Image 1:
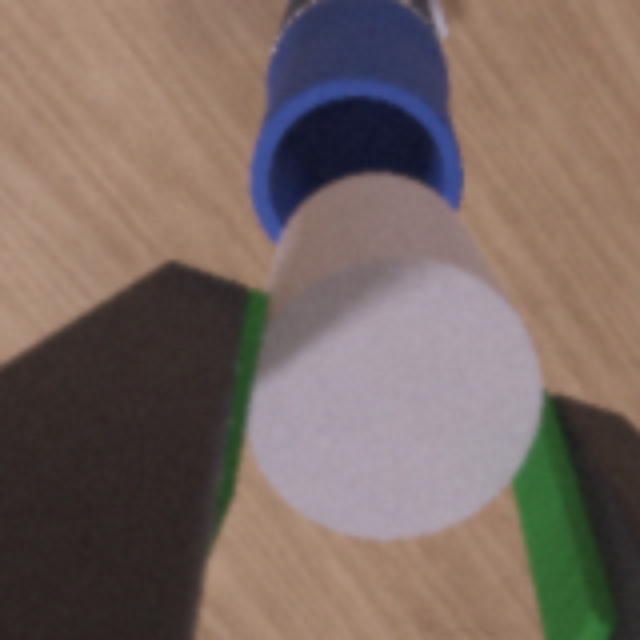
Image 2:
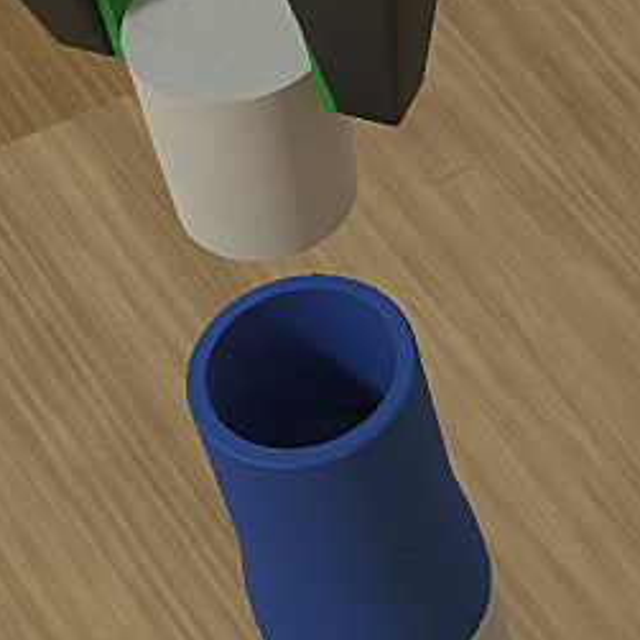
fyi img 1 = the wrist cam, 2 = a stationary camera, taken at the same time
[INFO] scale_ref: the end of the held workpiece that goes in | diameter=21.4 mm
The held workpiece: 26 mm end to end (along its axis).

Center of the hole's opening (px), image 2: (300, 367)

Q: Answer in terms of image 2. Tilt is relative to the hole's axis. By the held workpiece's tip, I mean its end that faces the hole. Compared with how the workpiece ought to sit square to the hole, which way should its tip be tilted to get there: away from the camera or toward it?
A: Away from the camera

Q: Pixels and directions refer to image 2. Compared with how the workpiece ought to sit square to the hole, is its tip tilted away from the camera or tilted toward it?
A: Toward it
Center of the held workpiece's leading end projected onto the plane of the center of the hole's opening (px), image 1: (371, 166)

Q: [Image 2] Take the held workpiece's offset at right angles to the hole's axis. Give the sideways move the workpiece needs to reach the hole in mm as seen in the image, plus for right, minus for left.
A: -2.4 mm

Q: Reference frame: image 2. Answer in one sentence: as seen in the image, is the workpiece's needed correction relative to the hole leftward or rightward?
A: Its needed correction is leftward.
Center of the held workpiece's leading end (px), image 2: (266, 190)
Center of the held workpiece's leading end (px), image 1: (374, 270)
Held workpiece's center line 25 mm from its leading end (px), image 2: (231, 26)
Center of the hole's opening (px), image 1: (357, 181)
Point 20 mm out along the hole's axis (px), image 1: (356, 248)
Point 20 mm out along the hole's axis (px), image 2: (266, 260)

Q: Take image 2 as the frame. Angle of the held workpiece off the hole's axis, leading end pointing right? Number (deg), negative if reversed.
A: -4

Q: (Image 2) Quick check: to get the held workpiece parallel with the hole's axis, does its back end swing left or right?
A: Left

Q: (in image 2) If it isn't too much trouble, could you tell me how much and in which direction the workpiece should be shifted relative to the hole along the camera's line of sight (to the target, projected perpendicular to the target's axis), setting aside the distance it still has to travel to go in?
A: 1.3 mm toward the camera
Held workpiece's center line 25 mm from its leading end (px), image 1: (394, 396)
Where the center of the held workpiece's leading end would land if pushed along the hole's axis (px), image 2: (317, 352)
